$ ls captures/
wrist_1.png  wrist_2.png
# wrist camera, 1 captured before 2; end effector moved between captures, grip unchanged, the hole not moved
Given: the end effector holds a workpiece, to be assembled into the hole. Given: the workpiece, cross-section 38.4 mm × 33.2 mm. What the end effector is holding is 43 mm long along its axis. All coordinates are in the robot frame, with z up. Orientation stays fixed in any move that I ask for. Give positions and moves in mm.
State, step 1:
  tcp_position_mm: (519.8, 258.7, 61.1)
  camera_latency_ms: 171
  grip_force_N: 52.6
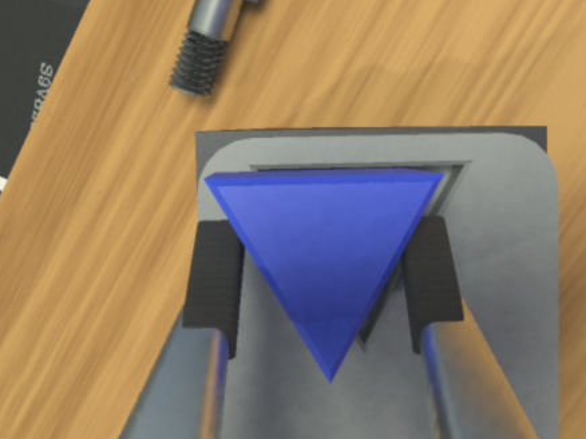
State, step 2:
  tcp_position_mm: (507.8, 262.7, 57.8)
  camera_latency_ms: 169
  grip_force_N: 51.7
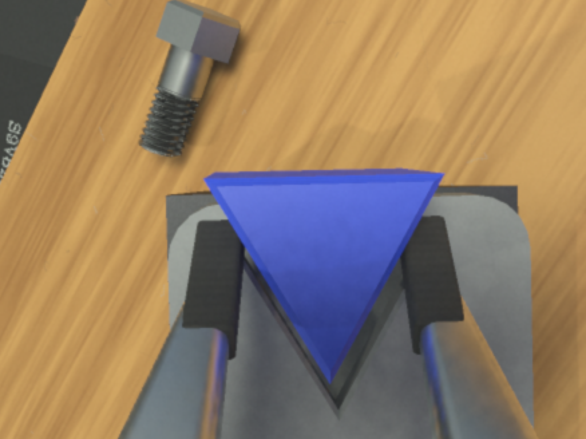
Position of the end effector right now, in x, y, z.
(507.8, 262.7, 57.8)
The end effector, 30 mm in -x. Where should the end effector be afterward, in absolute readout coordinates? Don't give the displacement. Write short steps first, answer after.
Now at (507.8, 262.7, 57.8)
Move by (-30.0, 0.0, 0.0)
x: 507.8 - 30.0 = 477.8
y: 262.7 + 0.0 = 262.7
z: 57.8 + 0.0 = 57.8
Answer: (477.8, 262.7, 57.8)
